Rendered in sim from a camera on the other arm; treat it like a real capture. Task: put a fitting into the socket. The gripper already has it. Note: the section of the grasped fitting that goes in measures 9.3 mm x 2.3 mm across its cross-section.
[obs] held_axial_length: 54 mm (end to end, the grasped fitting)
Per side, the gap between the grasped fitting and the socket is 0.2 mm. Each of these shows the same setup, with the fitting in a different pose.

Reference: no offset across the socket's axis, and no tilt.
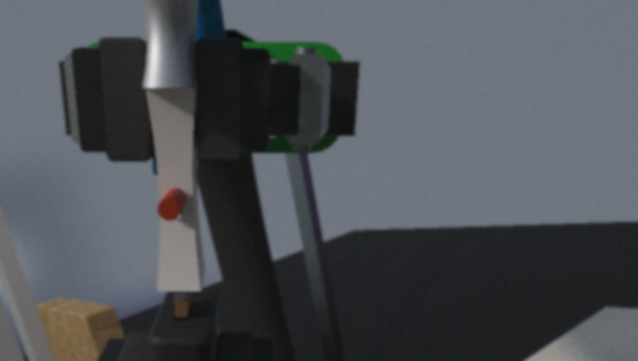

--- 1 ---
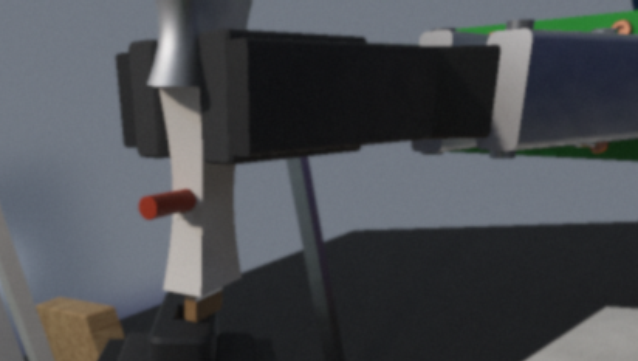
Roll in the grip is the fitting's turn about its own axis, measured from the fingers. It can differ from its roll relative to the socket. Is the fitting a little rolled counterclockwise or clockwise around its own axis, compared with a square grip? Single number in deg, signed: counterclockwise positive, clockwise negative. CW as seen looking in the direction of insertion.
21

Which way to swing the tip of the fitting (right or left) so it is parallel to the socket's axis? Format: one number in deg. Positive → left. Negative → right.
-2

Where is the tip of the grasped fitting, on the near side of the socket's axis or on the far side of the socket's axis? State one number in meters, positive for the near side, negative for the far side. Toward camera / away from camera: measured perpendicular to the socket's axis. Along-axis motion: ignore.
0.003

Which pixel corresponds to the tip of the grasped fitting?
(203, 314)

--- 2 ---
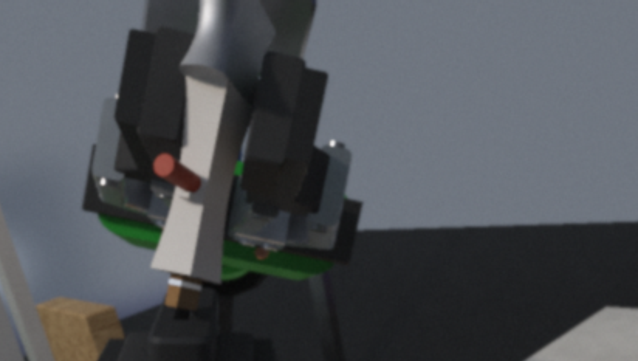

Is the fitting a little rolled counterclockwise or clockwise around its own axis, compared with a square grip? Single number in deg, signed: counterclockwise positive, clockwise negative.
-20

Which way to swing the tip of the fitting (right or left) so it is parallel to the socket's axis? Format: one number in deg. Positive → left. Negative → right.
-13

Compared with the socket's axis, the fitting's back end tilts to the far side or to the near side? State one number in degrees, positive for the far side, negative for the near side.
17

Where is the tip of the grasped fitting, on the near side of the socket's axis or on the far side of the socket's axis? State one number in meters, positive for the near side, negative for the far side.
0.004

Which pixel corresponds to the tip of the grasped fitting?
(181, 307)

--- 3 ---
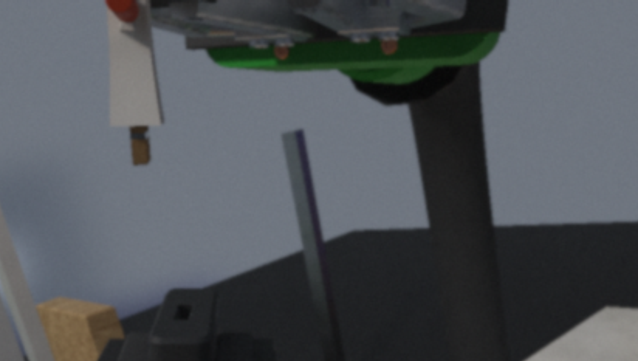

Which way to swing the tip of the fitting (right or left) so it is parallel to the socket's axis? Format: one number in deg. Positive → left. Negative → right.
1

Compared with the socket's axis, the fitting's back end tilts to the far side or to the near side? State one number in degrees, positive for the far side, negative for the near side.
0

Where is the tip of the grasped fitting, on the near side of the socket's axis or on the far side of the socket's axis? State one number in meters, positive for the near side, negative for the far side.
0.005

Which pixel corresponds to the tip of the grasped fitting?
(142, 162)

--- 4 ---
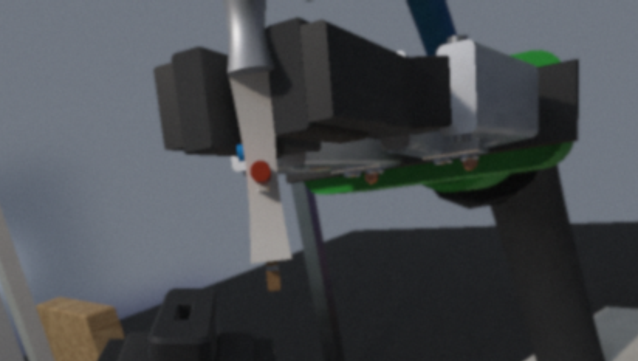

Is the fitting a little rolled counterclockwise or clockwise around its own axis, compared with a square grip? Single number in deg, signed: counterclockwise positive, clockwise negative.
26

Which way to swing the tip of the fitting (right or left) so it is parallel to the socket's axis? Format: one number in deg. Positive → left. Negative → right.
7

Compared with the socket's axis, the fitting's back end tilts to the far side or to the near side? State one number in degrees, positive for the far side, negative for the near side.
10

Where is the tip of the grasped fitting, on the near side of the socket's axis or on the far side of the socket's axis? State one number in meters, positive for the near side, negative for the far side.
-0.008

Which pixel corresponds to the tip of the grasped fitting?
(274, 288)

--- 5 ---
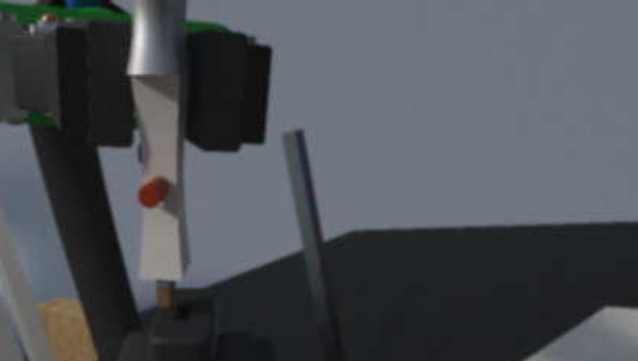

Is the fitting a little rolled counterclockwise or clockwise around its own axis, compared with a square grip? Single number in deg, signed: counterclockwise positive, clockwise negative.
-17

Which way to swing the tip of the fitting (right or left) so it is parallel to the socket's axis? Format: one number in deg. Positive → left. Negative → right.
-1

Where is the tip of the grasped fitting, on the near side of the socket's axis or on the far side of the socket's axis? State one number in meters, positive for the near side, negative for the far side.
-0.001

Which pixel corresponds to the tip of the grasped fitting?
(167, 299)
